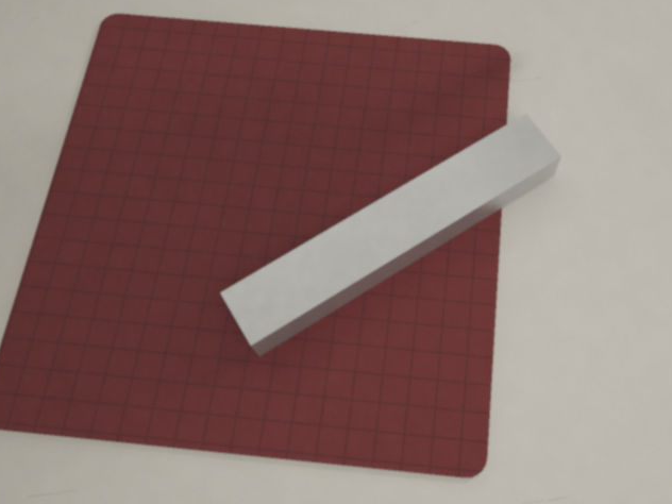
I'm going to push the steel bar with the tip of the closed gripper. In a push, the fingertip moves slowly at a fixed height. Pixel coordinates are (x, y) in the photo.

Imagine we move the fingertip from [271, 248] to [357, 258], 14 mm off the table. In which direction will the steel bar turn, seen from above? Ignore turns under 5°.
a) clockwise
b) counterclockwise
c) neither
b
